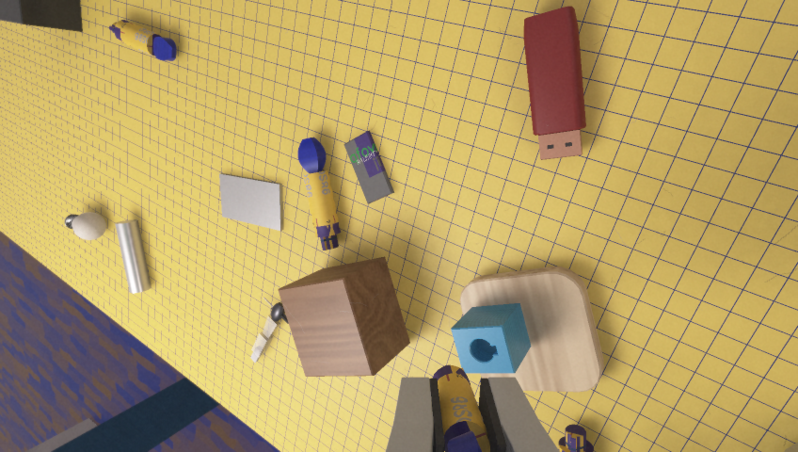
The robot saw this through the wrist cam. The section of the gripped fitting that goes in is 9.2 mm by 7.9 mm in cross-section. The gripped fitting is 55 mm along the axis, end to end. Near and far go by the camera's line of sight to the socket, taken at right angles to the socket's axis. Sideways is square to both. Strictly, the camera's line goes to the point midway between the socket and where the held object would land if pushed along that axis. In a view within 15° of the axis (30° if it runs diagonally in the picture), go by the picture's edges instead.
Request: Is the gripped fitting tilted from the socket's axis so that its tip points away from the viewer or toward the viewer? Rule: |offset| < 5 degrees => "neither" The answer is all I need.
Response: away
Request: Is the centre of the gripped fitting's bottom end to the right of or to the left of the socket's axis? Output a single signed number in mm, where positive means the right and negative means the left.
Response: -3.1
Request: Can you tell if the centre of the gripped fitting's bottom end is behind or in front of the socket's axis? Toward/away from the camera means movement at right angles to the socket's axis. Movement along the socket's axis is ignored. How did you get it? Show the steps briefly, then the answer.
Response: Tip at (448, 376), socket at (481, 350)
Gap along the axis ≈ 26.5 mm
Pushed straight in, it lands at (478, 340)
Its miss has a component of 5.6 px toward the viewer
Scale that way ≈ 2.25 px/mm
Offset = 5.6 / 2.25 = 2.5 mm
Answer: in front
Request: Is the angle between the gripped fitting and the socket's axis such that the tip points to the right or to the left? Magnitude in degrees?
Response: left, 20 degrees
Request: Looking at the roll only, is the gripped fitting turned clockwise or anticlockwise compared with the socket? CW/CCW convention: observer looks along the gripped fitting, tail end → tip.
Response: anticlockwise
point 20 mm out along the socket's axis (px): (460, 377)
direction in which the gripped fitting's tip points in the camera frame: [0.00, -0.09, 1.00]
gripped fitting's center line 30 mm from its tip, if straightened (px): (401, 433)
